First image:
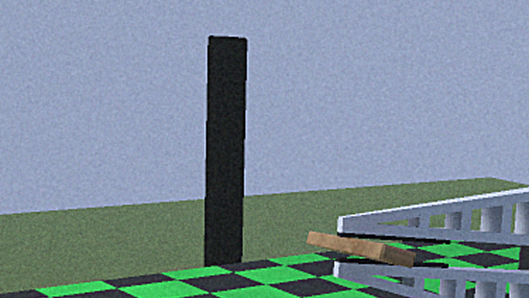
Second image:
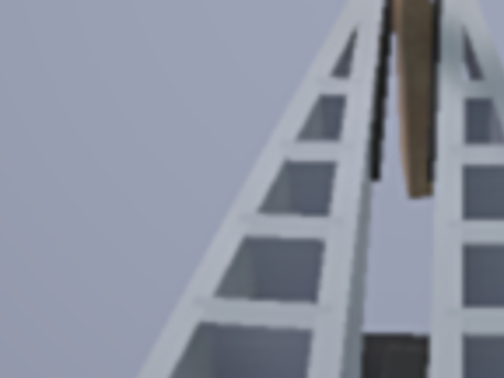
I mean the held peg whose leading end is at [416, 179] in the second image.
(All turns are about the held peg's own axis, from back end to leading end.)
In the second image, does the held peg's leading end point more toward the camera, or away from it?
Away
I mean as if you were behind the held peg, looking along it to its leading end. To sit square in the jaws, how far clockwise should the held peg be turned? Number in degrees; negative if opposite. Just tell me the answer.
12
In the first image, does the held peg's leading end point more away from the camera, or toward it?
Toward
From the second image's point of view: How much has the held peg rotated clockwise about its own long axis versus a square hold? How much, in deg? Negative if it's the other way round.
-12
